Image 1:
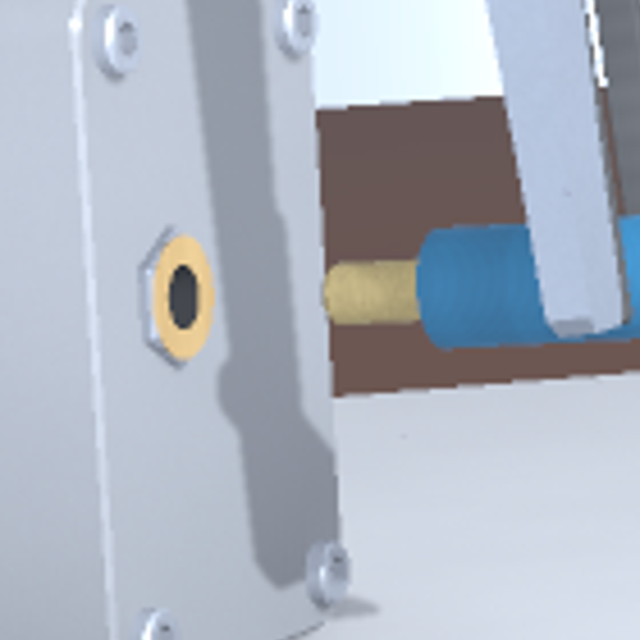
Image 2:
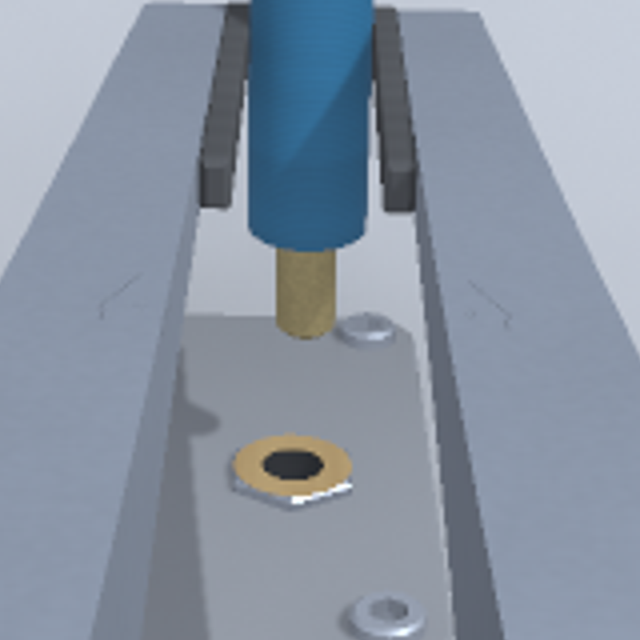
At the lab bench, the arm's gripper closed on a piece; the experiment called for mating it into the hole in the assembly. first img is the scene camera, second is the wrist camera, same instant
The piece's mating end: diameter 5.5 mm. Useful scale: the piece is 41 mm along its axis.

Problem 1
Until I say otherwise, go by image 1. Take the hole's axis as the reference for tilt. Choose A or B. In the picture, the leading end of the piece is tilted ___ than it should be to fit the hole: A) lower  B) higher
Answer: A
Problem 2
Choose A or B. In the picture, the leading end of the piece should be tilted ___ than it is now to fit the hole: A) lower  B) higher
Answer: B
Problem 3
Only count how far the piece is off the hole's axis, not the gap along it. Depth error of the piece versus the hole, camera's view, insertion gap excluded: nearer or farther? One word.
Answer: nearer
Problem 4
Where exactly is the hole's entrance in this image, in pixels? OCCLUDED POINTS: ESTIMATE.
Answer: (183, 297)
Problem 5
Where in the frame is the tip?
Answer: (331, 295)
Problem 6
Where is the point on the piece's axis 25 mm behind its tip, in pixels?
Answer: (587, 280)
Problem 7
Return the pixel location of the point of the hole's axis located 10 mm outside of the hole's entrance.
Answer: (281, 295)
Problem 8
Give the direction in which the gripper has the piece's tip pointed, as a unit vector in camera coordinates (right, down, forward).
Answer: [-0.94, 0.07, 0.34]
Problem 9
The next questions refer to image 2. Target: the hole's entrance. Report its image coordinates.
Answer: (292, 464)
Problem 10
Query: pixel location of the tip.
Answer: (305, 329)
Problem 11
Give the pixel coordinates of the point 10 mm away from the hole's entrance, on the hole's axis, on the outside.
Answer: (294, 378)
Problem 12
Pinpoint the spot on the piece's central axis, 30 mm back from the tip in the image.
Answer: (311, 28)
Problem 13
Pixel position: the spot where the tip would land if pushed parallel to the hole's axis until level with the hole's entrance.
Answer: (302, 465)
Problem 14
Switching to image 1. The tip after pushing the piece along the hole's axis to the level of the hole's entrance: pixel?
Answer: (178, 297)
